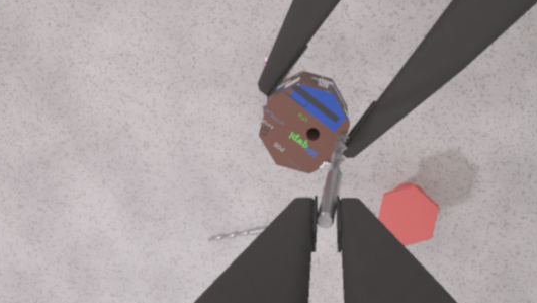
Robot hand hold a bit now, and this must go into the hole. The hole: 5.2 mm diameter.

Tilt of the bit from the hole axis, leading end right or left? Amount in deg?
Right, 5°

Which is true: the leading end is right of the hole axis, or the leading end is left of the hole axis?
Right

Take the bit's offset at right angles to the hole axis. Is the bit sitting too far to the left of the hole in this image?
No

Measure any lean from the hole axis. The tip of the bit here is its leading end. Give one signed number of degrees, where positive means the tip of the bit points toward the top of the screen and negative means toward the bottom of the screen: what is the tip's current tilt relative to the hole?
5

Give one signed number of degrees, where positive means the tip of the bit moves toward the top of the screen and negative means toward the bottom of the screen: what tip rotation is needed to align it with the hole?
-5

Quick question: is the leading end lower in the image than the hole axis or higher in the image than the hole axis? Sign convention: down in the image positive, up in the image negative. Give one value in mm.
+0.3

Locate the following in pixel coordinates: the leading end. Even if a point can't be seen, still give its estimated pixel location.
(342, 136)

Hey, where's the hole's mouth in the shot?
(313, 134)

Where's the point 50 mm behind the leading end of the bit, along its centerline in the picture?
(331, 190)

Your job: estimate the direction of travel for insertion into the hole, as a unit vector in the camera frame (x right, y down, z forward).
[0.03, -0.30, 0.95]

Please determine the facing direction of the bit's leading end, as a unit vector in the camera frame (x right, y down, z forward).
[0.12, -0.38, 0.92]

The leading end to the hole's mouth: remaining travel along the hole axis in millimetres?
Hard to tell from nearly end-on: about 0 to 20 mm. A side view would settle it.

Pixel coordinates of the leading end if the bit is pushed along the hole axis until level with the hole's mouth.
(342, 135)
